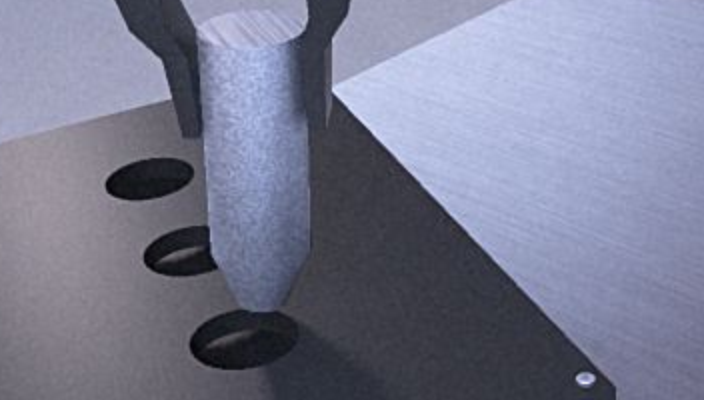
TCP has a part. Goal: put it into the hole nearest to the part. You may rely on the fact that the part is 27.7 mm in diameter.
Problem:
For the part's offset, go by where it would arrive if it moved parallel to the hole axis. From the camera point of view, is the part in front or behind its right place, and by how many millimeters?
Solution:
Behind, 11.0 mm
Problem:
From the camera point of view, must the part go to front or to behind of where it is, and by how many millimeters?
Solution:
To front, 11.0 mm
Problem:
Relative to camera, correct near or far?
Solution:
Near
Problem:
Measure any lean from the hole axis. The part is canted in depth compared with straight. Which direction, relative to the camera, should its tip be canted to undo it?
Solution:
Away from the camera
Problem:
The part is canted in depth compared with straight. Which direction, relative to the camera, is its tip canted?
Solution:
Toward the camera
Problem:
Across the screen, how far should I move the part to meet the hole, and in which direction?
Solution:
6.9 mm to the left
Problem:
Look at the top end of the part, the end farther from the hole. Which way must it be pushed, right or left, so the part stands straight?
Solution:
Left
